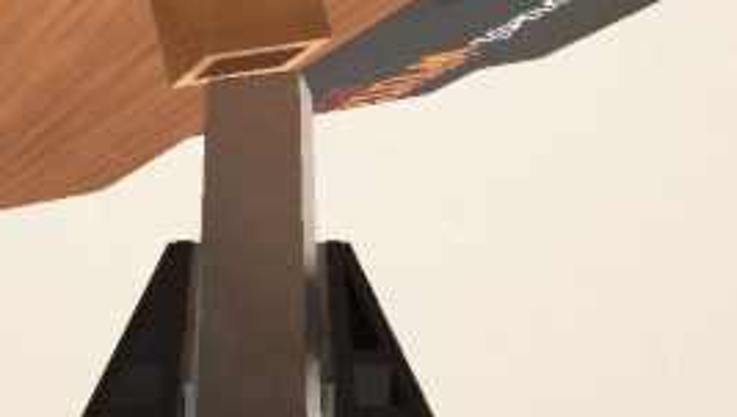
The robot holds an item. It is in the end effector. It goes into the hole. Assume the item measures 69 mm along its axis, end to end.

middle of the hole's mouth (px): (251, 63)
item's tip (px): (260, 85)
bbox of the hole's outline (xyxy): [190, 45, 311, 81]
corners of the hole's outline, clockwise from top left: (190, 81), (217, 59), (311, 45), (281, 66)
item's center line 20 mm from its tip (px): (259, 220)
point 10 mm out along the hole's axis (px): (267, 128)
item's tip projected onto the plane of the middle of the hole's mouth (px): (253, 59)
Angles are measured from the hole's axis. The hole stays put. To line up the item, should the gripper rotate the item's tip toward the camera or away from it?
Rotate the tip 15° toward the camera.
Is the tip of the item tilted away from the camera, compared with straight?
Yes
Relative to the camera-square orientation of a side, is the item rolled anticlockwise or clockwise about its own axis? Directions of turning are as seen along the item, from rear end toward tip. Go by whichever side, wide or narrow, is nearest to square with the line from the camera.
anticlockwise
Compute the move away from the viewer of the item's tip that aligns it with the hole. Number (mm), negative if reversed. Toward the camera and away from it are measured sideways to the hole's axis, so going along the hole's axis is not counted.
+1.7
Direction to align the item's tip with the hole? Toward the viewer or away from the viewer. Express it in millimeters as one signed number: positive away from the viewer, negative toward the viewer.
+1.7
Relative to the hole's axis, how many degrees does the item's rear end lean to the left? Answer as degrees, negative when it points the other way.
+14
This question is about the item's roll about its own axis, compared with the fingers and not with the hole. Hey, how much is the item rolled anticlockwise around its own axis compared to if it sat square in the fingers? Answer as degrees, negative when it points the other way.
+14
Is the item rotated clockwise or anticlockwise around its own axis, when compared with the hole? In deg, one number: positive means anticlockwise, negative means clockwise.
+37
